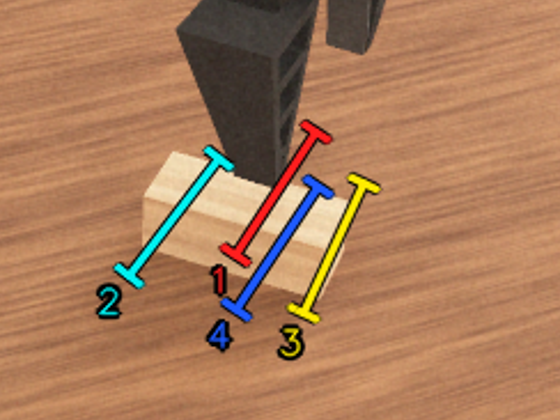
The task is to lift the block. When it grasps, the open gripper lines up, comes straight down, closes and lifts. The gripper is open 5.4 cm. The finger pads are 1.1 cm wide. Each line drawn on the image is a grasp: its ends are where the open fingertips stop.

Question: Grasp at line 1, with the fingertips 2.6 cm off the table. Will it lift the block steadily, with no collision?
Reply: No
